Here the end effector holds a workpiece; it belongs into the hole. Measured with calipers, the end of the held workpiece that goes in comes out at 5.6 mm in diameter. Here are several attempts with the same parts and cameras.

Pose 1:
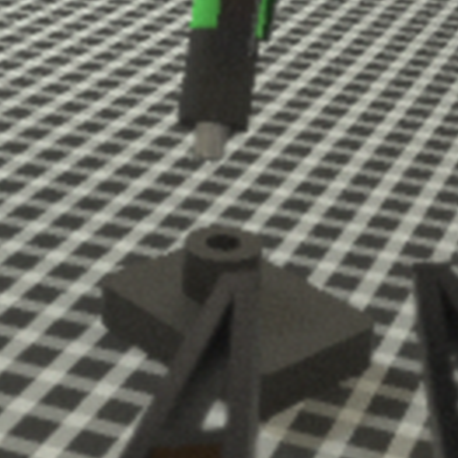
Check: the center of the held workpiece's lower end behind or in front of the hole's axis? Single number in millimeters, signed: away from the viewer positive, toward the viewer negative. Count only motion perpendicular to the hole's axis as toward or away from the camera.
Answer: -2.7
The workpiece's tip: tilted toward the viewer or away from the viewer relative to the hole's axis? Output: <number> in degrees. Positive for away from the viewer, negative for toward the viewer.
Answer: -32
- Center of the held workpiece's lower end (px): [207, 159]

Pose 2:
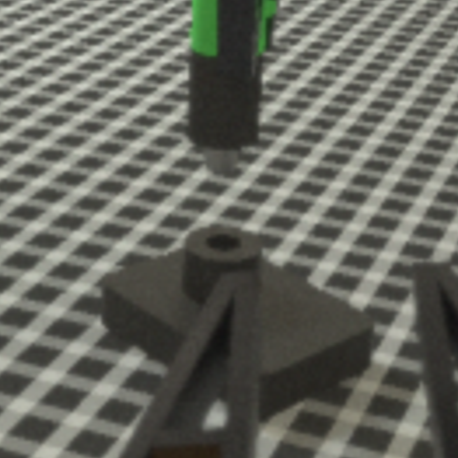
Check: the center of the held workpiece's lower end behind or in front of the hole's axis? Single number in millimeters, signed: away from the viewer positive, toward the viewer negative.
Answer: -0.3
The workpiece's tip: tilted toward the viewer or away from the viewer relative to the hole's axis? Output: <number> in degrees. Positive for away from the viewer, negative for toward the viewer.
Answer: -2
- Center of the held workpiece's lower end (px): [220, 169]

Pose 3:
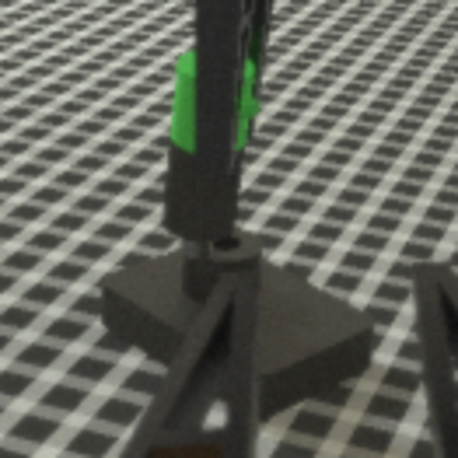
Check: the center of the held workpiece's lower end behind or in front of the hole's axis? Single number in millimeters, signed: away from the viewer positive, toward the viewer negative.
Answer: -4.9
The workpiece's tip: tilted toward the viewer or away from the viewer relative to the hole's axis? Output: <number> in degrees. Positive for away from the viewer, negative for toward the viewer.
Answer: 6
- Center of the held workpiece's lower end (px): [195, 251]

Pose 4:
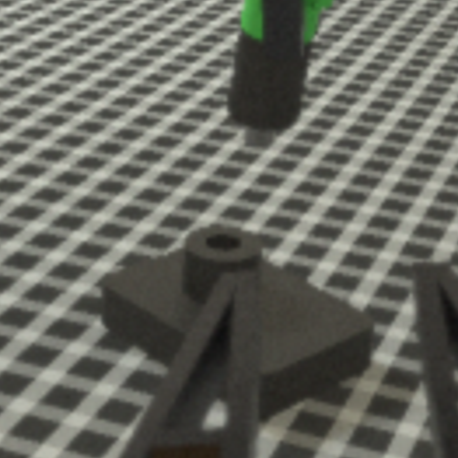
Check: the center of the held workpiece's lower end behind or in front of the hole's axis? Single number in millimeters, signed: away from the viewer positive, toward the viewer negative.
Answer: -0.6
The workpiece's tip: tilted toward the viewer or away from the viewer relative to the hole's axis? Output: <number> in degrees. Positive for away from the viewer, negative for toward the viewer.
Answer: 8
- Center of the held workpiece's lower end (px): [257, 141]

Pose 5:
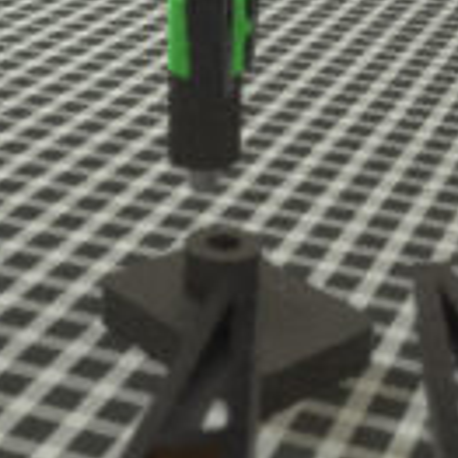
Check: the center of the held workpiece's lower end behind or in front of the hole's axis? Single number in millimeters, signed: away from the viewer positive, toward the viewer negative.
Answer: -3.5
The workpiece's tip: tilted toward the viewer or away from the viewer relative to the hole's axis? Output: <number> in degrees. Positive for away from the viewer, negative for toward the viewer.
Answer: 0
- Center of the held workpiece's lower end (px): [203, 188]

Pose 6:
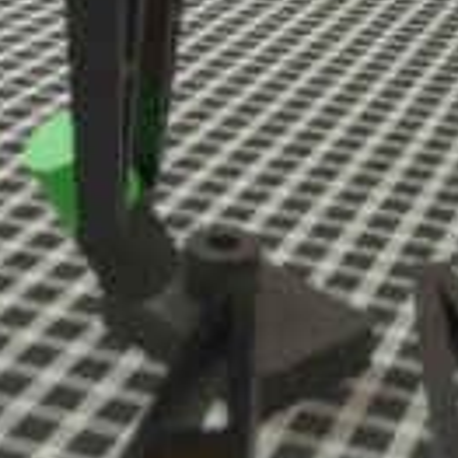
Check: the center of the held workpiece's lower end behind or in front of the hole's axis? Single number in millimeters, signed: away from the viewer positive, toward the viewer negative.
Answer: -25.4
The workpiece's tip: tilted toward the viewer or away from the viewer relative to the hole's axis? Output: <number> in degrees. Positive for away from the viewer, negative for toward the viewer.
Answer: 19
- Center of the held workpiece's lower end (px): [158, 297]
